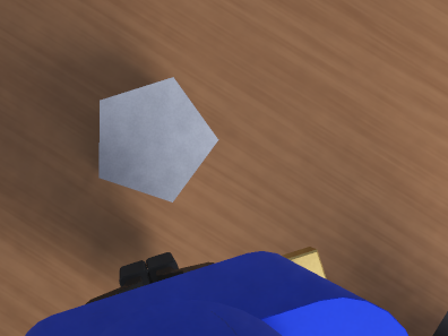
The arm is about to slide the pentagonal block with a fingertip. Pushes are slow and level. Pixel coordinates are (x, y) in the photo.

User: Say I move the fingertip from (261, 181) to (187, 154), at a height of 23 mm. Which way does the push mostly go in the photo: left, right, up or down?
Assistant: left

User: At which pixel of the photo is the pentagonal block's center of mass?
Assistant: (150, 142)

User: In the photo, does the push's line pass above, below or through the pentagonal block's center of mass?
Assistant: Through it

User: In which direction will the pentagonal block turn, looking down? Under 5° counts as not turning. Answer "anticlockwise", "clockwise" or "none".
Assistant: none
